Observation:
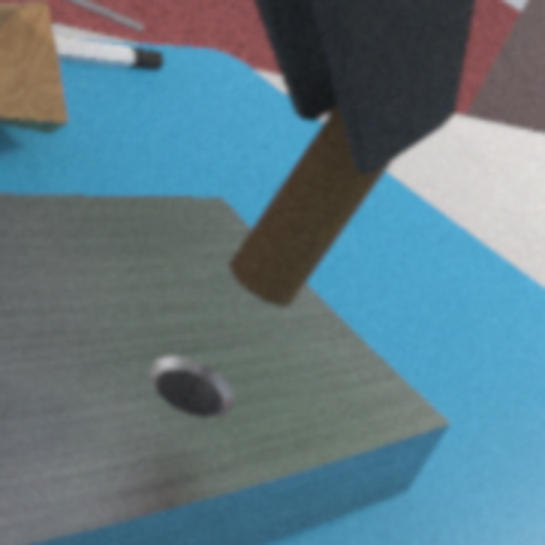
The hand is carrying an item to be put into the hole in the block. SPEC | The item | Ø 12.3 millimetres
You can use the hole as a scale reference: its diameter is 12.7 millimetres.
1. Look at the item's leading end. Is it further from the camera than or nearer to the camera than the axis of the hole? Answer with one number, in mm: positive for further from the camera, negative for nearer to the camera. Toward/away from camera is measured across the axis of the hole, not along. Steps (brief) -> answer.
Leading end at [261, 281], hole at [192, 386]
Gap along the axis ≈ 24.4 mm
Pushed straight in, it lands at [209, 390]
Its miss has a component of 3.8 px further from the camera
Scale that way ≈ 3.3 px/mm
Offset = 3.8 / 3.3 = 1.2 mm
So: +1.2
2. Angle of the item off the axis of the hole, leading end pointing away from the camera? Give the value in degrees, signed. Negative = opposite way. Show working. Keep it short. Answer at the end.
Leading end at [261, 281]
20 mm back along its center line: [327, 185]
If it were straight, that would be at [310, 179]
The difference has a component of 3.9 px further from the camera
At about 2.37 px/mm, that's 3.9 / 2.37 = 1.6 mm
Its tail end leans asin(1.6 / 20) = 5° that way, so its leading end points nearer to the camera
So: -5
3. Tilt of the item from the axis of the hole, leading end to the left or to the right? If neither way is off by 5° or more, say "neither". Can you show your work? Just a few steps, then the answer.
Leading end at [261, 281]
20 mm back along its center line: [327, 185]
If it were straight, that would be at [310, 179]
The difference has a component of 18.0 px to the right
At about 6.4 px/mm, that's 18.0 / 6.4 = 2.8 mm
Its tail end leans asin(2.8 / 20) = 8° that way, so its leading end points to the left
So: left
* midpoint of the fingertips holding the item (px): [375, 120]
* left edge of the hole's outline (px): [159, 370]
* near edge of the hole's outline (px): [182, 406]
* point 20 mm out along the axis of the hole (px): [233, 297]
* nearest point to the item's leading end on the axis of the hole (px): [243, 276]
